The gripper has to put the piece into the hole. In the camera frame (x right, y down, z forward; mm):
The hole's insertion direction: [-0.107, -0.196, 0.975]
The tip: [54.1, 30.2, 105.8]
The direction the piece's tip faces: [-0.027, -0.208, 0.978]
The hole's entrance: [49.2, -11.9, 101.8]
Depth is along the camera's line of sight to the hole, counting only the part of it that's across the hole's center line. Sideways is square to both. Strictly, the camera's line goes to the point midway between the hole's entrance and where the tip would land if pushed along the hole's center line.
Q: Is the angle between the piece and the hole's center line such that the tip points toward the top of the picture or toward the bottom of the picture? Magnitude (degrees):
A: up, 2.6°
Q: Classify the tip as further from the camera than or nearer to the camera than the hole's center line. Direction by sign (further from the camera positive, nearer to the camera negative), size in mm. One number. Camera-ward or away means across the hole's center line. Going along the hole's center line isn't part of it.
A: 22.0
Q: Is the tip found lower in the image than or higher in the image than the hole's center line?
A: lower
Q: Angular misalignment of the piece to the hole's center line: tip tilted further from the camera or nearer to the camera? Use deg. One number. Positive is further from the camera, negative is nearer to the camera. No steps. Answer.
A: 3.8
